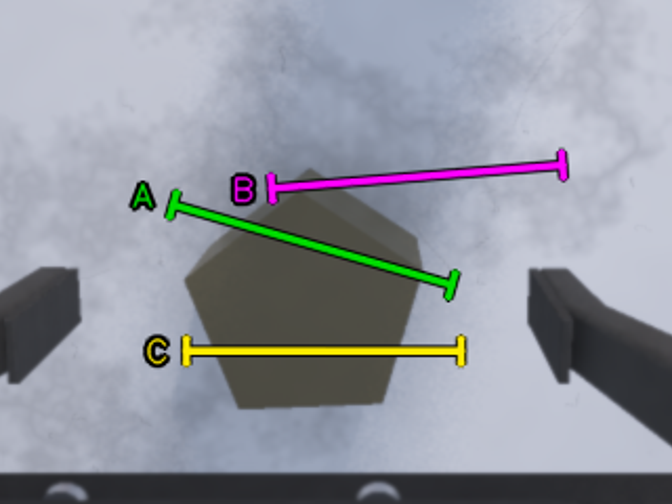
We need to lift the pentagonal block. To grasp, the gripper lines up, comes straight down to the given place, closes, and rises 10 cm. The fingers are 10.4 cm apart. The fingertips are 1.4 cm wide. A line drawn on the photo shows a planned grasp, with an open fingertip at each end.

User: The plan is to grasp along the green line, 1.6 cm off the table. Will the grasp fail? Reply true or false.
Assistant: false
